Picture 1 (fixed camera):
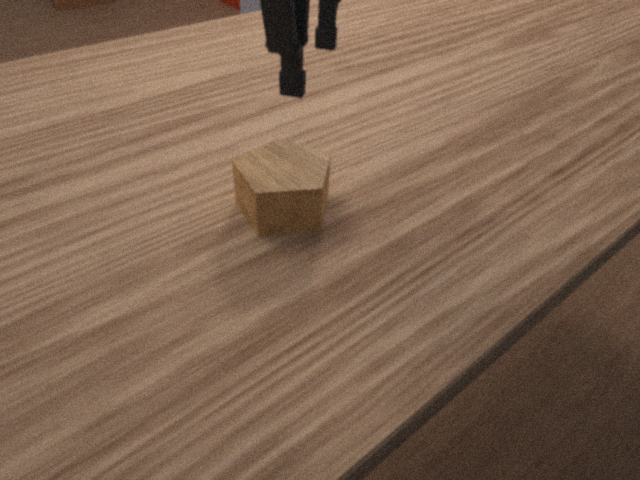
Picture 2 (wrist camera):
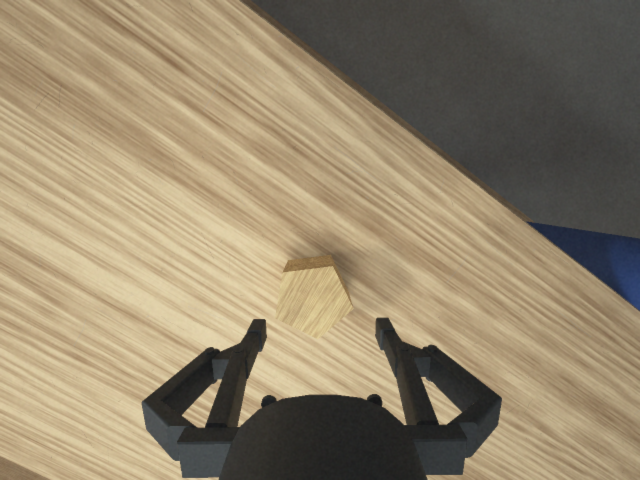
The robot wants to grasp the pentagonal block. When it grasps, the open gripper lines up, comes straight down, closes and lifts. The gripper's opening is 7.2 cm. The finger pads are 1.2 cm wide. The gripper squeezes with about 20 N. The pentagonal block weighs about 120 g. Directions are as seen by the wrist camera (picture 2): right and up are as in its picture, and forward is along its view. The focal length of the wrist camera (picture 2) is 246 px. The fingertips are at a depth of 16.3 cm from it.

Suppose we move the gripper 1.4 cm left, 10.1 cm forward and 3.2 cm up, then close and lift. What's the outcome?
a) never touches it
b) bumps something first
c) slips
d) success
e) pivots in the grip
d

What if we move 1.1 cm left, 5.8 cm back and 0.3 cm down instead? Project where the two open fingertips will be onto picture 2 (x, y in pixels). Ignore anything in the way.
[211, 385] and [380, 383]

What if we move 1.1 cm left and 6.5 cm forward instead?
[269, 303] and [347, 302]

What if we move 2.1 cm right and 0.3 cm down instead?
[297, 332] and [406, 331]

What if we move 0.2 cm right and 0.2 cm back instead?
[268, 329] and [378, 328]
